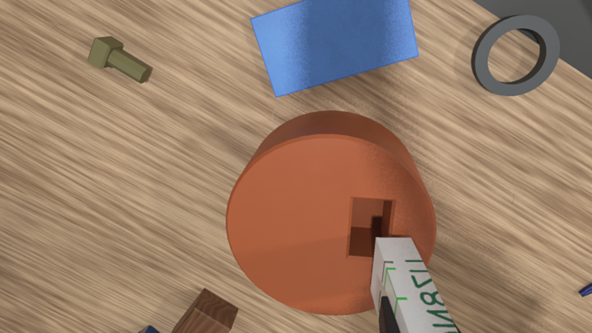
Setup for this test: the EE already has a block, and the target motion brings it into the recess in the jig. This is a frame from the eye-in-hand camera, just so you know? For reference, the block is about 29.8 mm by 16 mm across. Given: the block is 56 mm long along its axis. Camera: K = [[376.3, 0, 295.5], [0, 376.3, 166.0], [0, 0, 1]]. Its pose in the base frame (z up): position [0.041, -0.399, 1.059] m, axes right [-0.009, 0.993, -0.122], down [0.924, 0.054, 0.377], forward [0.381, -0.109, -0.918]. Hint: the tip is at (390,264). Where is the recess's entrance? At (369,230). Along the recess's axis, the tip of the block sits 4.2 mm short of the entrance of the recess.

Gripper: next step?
Tilt the block's tail end 7 deg left, pivoting on its tip. Move the block 7.0 mm left and 16.9 mm to the near side. Then push it straight in.

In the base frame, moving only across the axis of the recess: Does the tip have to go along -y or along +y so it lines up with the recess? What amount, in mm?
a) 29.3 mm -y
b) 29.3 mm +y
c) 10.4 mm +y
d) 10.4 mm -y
d

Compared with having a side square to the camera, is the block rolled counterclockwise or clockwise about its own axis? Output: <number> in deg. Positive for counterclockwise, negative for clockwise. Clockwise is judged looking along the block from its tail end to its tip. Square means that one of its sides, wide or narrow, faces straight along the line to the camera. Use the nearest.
-22

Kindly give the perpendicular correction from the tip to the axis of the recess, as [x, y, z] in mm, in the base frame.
[-15.0, -10.4, 0.0]

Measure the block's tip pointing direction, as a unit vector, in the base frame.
[0.00, -0.12, -0.99]

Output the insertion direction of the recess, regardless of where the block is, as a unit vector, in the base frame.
[0.00, 0.00, -1.00]

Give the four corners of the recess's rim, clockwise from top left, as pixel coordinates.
(353,199), (392,202), (385,260), (348,257)

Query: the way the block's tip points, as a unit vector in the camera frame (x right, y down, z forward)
[0.00, -0.38, 0.92]

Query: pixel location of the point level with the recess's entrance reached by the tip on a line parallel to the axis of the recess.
(389,259)

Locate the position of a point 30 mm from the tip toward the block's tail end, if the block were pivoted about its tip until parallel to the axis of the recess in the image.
(398,310)

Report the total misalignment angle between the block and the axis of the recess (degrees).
7 deg
